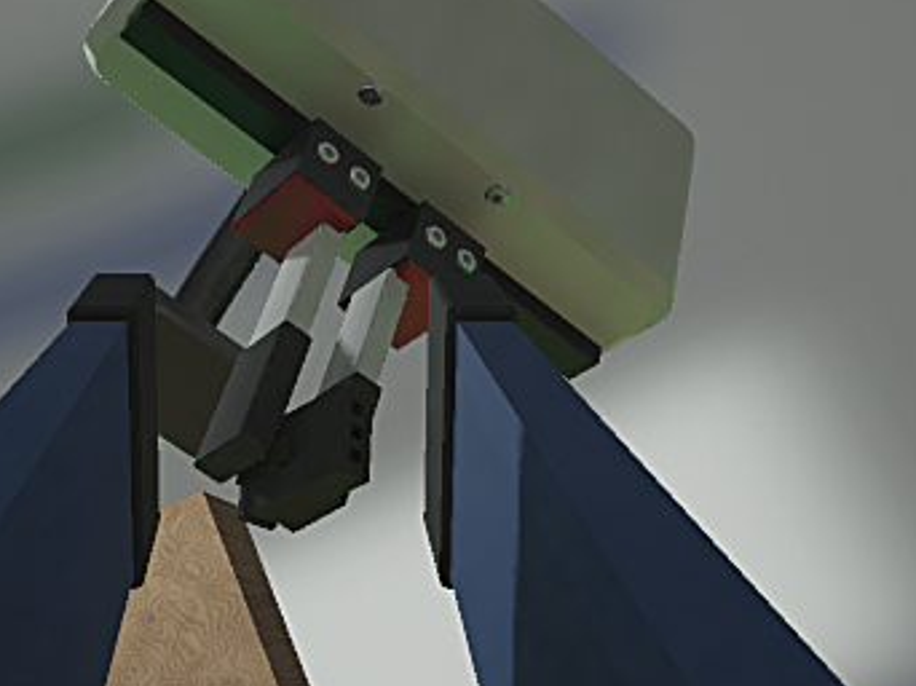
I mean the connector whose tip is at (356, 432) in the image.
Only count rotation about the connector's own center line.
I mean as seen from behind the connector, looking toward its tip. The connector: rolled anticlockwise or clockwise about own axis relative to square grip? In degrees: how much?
17 degrees clockwise
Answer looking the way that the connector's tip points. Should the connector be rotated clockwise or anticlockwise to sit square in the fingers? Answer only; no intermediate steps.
Anticlockwise
